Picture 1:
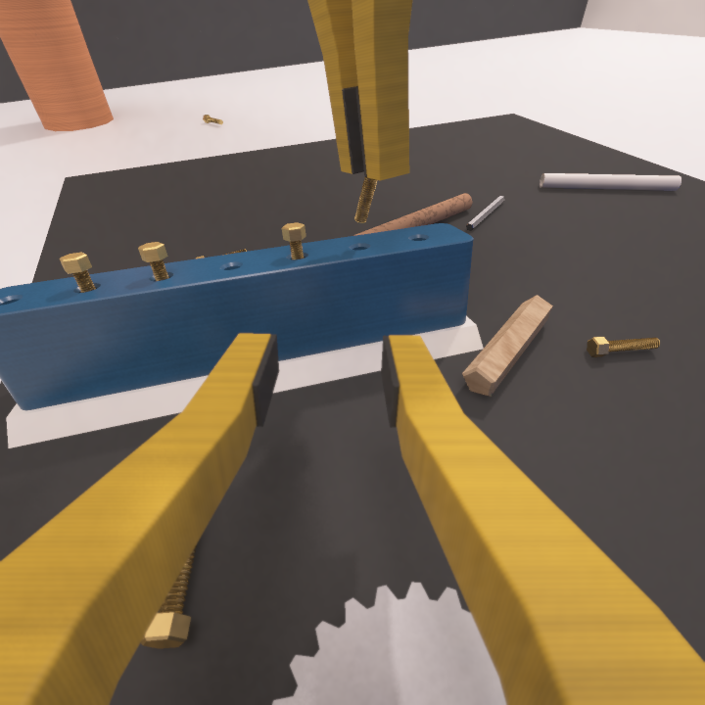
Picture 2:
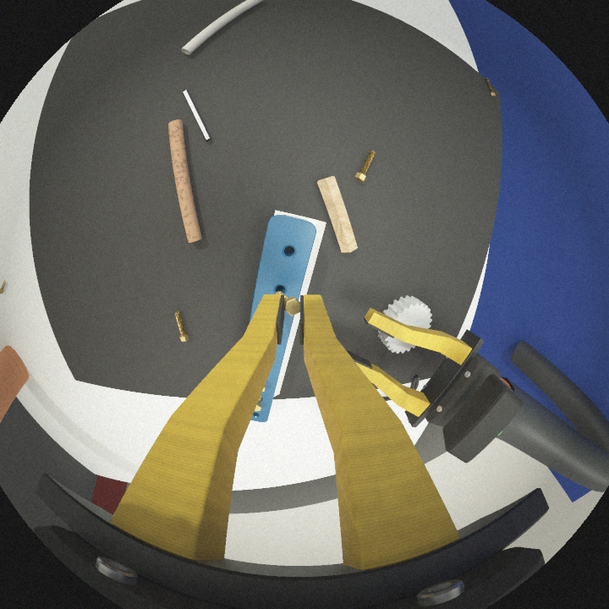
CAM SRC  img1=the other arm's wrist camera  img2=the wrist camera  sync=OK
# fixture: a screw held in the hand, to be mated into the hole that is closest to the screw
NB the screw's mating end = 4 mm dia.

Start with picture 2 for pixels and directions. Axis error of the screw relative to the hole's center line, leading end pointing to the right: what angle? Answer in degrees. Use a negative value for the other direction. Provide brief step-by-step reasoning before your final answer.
Leading end at [278, 295]
20 mm back along its center line: [291, 305]
If it were straight, that would be at [274, 313]
The difference has a component of 14.7 px to the right
At about 2.52 px/mm, that's 14.7 / 2.52 = 5.8 mm
Its back end leans asin(5.8 / 20) = 17° that way, so its leading end points to the left
=> -17
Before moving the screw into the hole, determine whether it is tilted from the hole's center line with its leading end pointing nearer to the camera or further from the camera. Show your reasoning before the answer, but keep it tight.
Leading end at [278, 295]
20 mm back along its center line: [291, 305]
If it were straight, that would be at [274, 313]
The difference has a component of 10.4 px nearer to the camera
At about 2.29 px/mm, that's 10.4 / 2.29 = 4.5 mm
Its back end leans asin(4.5 / 20) = 13° that way, so its leading end points further from the camera
=> Further
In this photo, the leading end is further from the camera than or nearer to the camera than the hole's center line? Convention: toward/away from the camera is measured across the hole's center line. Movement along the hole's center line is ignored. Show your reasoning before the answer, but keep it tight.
Picture 2: leading end at [278, 295], hole at [280, 290]
Picture 1: leading end at [360, 220], hole at [359, 246]
Let g be the gap along the axis, d the offset away from picture 2's camera, and s the offset to the right in picture 2
s ≈ -0.1 mm
In picture 2 it looks 2.3 mm out along the axis: 0.35 g + 0.94 d = 2.3
In picture 1 it looks 8.0 mm out along the axis: 0.95 g - 0.07 d - 0.3 s = 8.0
Solving: g = 8.3 mm, d = -0.7 mm
=> Nearer
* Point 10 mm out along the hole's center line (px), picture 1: [357, 215]
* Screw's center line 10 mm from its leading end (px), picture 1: [368, 190]
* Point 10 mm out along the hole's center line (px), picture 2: [278, 297]
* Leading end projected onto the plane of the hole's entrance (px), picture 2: [280, 289]
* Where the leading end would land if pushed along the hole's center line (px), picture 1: [361, 246]
